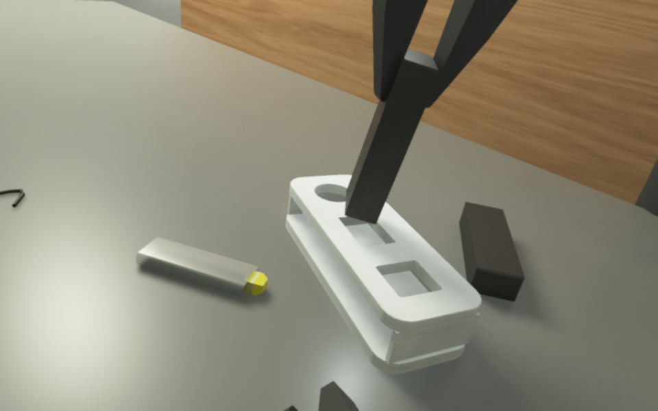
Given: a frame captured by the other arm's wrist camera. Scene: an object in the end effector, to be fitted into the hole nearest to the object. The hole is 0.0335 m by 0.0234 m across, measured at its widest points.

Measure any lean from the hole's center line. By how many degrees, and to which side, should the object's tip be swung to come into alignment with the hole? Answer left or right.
9 degrees, right
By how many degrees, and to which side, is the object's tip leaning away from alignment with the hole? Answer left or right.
9 degrees, left
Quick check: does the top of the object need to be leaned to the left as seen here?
Yes.
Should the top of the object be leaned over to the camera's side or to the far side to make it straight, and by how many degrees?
To the far side, 2 degrees.
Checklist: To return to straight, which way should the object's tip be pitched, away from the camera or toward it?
The tip should be pitched 2° toward the camera.
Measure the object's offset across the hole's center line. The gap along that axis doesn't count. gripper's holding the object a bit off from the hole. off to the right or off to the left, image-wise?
to the left
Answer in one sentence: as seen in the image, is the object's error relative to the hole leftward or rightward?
Its error is leftward.
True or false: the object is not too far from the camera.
False
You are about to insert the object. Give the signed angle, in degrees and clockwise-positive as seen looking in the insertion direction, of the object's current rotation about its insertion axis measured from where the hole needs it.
+27°
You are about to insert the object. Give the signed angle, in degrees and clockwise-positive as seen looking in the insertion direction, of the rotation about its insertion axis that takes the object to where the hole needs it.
-27°
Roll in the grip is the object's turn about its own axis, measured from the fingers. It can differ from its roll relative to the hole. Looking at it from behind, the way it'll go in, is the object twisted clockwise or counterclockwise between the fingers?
clockwise
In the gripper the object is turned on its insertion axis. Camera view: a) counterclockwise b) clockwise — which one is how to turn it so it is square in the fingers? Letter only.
a
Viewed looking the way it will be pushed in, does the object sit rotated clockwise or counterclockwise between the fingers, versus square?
clockwise
